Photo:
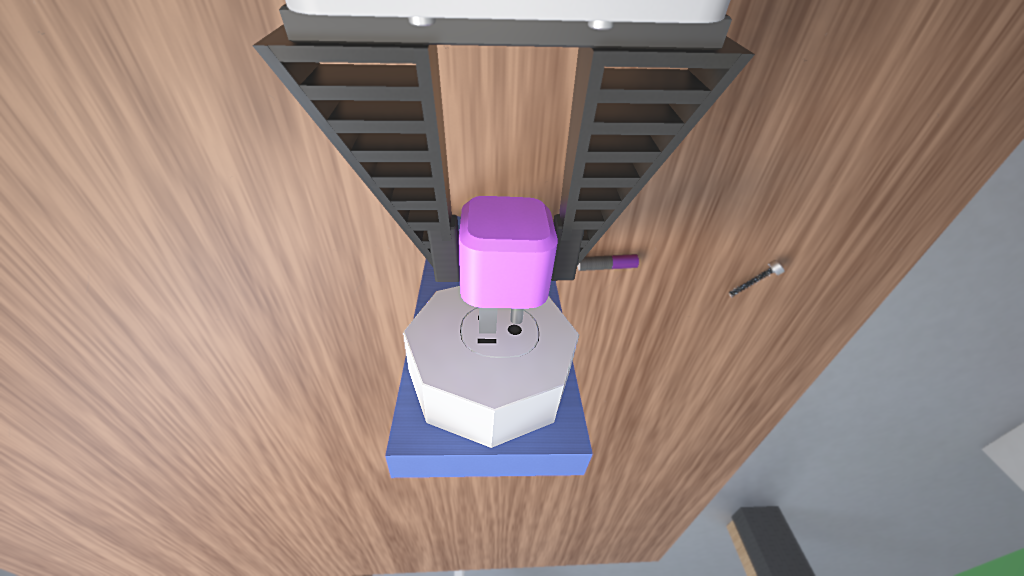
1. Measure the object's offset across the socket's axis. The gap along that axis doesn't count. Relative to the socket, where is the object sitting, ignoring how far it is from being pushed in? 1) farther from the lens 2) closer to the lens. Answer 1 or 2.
2
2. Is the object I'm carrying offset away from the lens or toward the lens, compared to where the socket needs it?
It's offset toward the lens.
